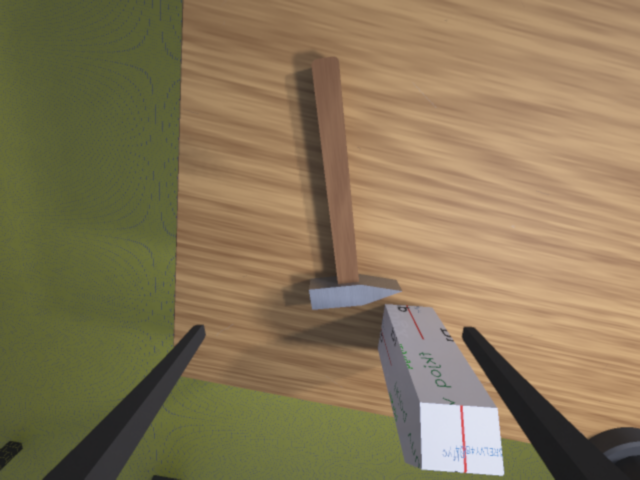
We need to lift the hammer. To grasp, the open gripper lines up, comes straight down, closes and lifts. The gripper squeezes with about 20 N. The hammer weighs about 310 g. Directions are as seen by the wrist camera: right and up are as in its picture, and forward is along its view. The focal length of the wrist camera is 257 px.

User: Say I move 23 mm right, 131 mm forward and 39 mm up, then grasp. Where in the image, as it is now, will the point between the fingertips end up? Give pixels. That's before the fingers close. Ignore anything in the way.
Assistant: (349, 239)

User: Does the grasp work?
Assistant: Yes.

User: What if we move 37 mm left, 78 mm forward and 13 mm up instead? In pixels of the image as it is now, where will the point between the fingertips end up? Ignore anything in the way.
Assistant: (276, 274)

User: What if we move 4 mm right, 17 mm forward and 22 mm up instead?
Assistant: (337, 272)
